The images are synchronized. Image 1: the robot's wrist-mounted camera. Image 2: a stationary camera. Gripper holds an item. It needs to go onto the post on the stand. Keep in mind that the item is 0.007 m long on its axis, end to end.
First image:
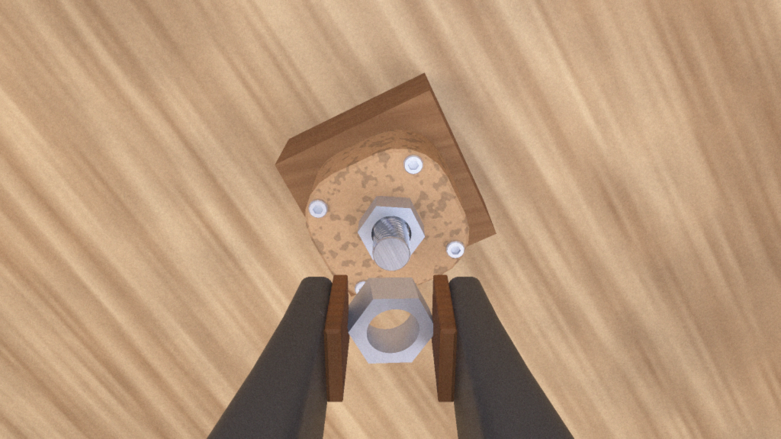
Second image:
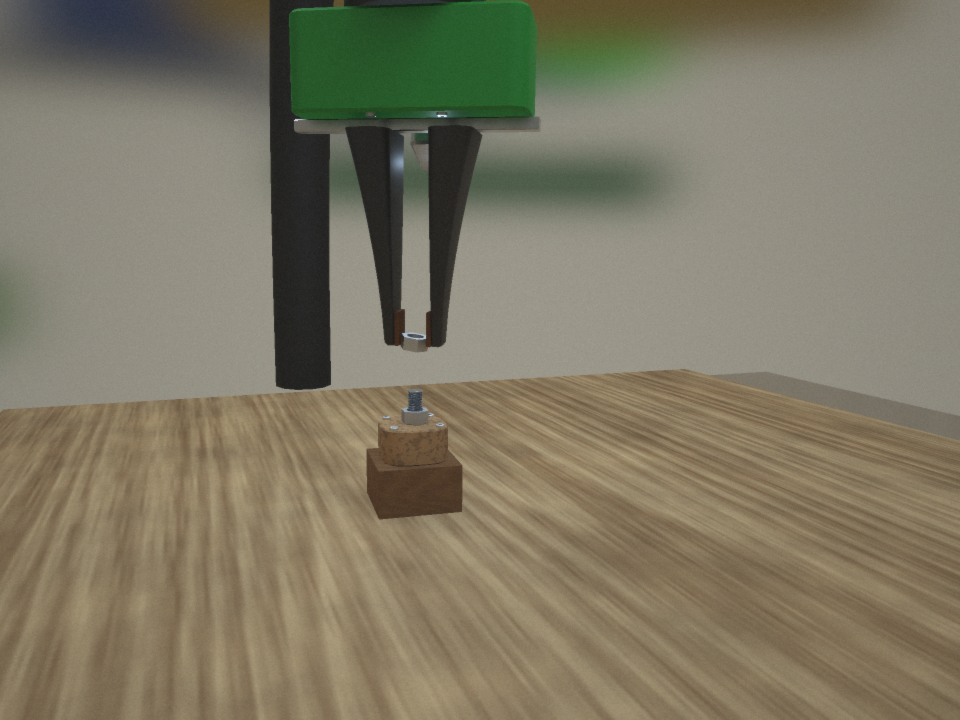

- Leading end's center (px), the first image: (387, 308)
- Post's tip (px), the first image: (391, 254)
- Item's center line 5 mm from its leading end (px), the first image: (391, 325)
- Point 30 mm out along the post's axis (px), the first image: (391, 334)
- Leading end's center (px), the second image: (413, 348)
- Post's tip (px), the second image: (415, 390)
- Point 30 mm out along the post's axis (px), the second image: (415, 332)
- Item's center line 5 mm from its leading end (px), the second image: (414, 339)
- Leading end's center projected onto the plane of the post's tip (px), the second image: (413, 390)
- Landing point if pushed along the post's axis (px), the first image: (387, 254)
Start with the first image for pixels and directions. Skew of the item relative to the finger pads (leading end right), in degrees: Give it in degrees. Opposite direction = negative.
-8.1
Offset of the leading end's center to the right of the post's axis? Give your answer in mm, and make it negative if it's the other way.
-1
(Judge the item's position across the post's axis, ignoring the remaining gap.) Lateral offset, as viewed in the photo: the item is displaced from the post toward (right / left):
Left
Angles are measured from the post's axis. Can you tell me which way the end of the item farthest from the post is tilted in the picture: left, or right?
Right
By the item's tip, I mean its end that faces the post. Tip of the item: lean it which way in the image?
Right
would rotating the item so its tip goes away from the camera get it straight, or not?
yes
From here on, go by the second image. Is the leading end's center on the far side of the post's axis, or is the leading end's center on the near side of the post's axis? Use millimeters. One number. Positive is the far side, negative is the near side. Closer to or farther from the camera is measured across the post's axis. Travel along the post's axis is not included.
0
